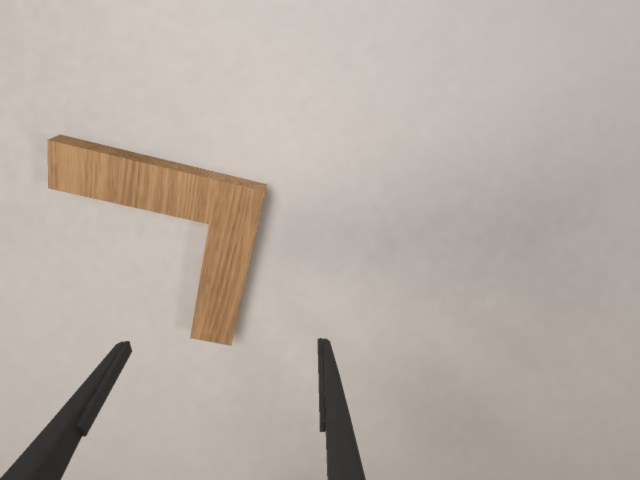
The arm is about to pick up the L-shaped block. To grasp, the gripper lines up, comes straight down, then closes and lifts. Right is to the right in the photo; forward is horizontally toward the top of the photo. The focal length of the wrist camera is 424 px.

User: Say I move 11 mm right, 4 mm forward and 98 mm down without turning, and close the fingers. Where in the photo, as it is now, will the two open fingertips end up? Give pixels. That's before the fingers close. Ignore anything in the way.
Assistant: (214, 223) and (333, 221)

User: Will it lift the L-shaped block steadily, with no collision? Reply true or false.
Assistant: false
